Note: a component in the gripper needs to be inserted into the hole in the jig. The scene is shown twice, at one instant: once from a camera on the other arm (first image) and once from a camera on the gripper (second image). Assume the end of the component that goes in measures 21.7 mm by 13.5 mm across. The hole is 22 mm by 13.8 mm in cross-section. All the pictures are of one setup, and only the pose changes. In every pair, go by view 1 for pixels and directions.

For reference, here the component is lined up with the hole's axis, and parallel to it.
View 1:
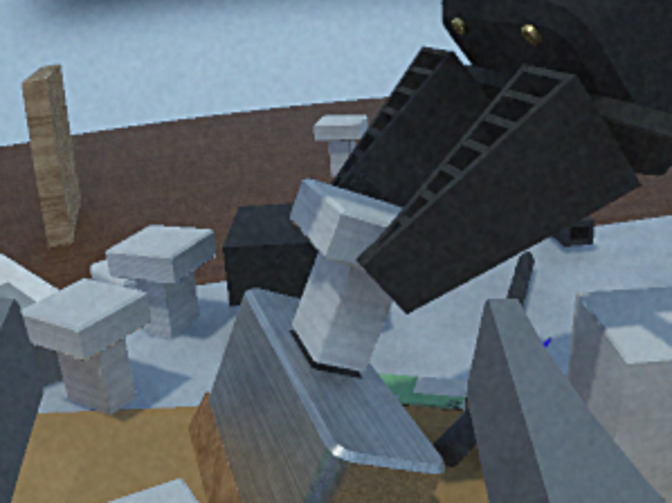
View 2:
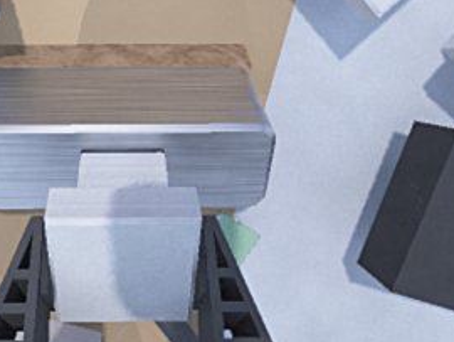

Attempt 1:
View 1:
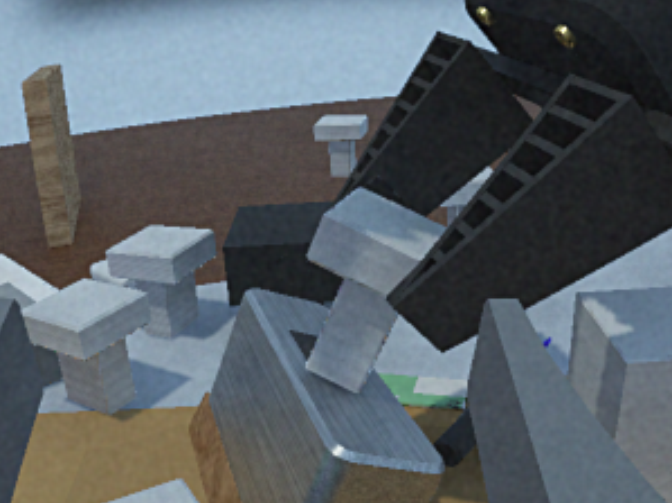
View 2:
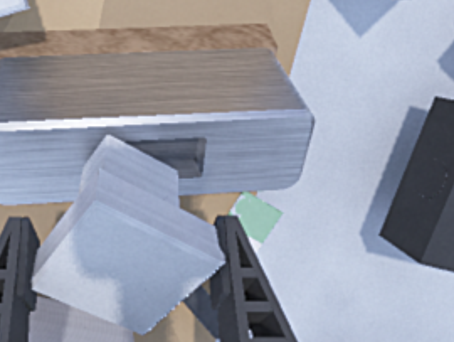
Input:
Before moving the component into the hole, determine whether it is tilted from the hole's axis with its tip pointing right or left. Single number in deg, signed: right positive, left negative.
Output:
-3
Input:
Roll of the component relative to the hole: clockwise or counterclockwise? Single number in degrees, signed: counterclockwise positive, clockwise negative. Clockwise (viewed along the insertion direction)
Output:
-31
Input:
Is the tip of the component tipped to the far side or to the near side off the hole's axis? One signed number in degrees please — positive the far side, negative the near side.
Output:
7
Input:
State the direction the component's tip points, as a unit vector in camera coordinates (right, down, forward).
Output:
[-0.35, 0.85, 0.39]
